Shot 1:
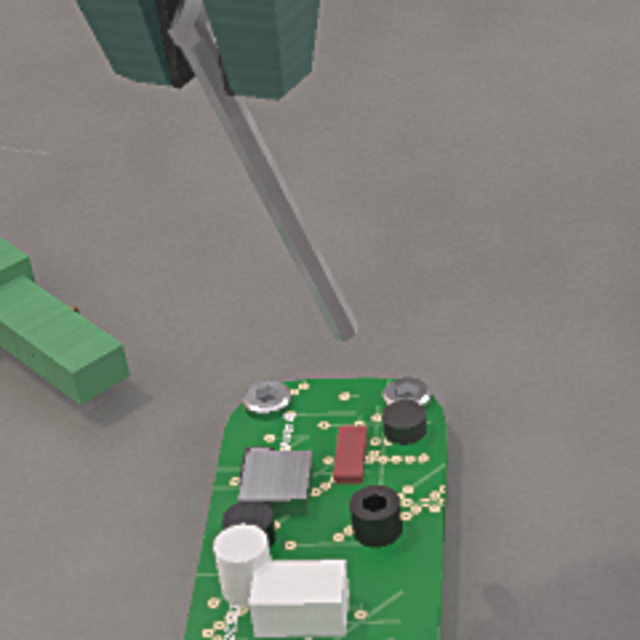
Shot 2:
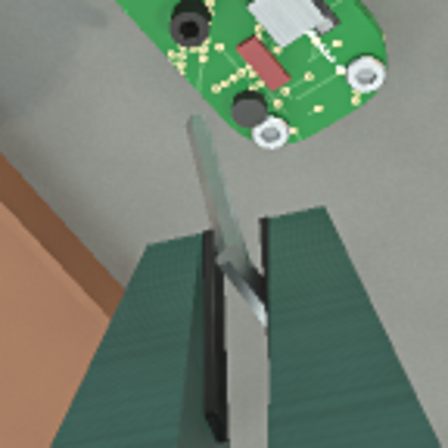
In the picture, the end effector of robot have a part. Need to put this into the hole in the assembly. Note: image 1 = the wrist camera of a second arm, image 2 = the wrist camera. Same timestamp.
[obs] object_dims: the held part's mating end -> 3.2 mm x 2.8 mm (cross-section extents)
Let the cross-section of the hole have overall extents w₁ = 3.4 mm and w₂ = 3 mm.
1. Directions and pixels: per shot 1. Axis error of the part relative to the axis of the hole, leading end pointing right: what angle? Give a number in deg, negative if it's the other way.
16
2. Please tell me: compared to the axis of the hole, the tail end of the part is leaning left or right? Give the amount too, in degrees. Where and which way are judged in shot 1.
Left, 16°
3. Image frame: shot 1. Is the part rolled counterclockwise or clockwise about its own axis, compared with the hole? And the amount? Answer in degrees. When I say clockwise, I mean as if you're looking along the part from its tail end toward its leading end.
Unclear from this view: probably between 18° clockwise and 17° counterclockwise. I'd look again from closer, or from another side.
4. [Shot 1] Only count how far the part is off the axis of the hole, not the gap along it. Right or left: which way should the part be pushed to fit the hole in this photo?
It should be pushed to the right.
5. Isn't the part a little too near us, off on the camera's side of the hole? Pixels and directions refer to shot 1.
No
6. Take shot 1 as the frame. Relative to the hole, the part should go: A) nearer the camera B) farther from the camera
A
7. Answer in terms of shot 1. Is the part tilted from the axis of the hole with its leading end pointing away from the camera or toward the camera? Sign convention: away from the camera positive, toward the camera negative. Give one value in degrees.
2
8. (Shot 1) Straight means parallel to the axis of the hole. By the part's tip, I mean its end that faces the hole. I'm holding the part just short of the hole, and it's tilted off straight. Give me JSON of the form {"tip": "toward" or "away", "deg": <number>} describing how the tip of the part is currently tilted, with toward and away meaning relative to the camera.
{"tip": "away", "deg": 2}
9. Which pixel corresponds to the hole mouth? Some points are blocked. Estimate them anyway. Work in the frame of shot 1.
(374, 502)
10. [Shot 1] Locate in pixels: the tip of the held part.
(347, 333)
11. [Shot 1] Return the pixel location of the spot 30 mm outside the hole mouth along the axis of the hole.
(353, 310)
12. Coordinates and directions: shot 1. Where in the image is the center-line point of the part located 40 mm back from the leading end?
(202, 53)
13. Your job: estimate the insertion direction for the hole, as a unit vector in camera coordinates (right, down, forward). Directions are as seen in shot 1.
[0.03, 0.77, 0.64]
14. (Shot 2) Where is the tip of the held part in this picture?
(196, 123)
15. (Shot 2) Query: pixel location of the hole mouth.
(189, 30)
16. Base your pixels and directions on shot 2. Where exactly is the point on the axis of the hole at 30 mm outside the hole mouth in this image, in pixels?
(172, 136)
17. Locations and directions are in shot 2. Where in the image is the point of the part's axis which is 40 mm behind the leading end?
(232, 251)
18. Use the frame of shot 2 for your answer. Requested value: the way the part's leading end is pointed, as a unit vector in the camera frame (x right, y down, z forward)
[-0.09, -0.39, 0.92]
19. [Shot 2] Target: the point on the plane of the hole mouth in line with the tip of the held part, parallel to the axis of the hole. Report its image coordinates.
(207, 37)
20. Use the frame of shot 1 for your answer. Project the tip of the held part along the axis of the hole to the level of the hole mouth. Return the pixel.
(364, 487)
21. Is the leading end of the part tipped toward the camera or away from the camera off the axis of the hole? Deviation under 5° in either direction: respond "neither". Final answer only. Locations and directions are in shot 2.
Away
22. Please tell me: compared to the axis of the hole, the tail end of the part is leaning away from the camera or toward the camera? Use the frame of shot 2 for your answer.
Toward
